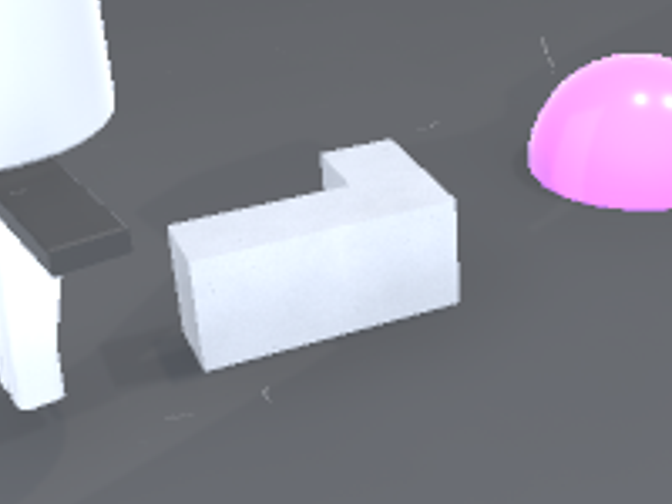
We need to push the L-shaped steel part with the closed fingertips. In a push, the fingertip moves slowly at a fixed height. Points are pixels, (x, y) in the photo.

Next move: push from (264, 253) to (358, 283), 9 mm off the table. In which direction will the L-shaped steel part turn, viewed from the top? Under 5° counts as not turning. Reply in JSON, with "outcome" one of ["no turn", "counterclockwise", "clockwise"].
{"outcome": "counterclockwise"}
